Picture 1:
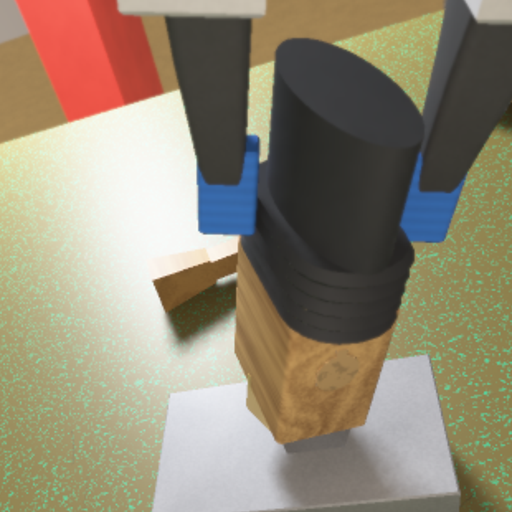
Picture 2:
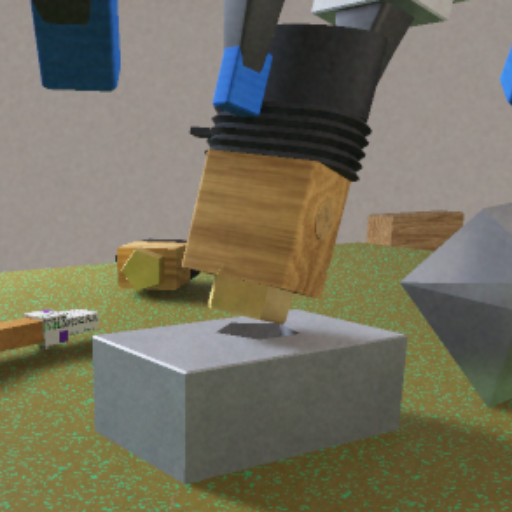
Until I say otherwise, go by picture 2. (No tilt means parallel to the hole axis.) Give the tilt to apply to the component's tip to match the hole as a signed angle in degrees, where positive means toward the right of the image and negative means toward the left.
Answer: +12°
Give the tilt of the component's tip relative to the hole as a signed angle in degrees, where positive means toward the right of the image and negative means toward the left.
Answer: -12°
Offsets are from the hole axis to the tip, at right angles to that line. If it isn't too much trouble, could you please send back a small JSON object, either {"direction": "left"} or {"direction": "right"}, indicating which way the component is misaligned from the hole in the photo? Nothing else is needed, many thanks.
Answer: {"direction": "left"}
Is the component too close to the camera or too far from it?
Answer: Too close
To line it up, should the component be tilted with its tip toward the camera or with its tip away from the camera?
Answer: Tilt it 10° with its tip away from the camera.
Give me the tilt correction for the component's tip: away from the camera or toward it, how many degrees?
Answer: Away from the camera, 10°
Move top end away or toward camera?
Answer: toward
